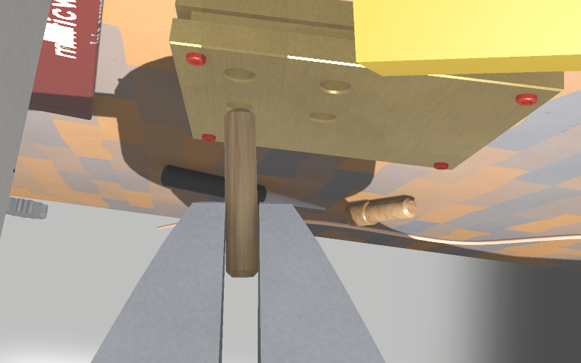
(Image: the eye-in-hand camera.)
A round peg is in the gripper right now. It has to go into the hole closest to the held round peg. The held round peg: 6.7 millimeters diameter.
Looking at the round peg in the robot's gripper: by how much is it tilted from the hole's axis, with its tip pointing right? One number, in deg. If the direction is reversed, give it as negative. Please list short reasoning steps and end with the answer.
Tip at x=239, y=111
30 mm back along its center line: x=242, y=251
If it were straight, that would be at x=221, y=250
The difference has a component of 20.5 px right
At about 4.91 px/mm, that's 20.5 / 4.91 = 4.2 mm
Its back end leans asin(4.2 / 30) = 8° that way, so its tip points left
Answer: -8
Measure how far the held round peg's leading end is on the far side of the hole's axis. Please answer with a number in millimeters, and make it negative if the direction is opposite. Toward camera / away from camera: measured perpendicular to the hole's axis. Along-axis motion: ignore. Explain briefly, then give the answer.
Tip at x=239, y=111, hole at x=239, y=75
Gap along the axis ≈ 11.1 mm
Pushed straight in, it lands at x=245, y=63
Its miss has a component of 12.6 px to the near side
Scale that way ≈ 1.72 px/mm
Offset = 12.6 / 1.72 = 7.3 mm
Answer: -7.3
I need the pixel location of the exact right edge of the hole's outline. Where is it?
x=255, y=77
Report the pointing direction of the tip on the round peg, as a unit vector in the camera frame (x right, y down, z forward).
[-0.03, -0.97, 0.23]
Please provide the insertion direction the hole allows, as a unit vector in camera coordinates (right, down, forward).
[0.11, -0.96, 0.24]
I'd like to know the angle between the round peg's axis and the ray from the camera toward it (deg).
71°
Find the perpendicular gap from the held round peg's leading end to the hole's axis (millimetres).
7.4 mm
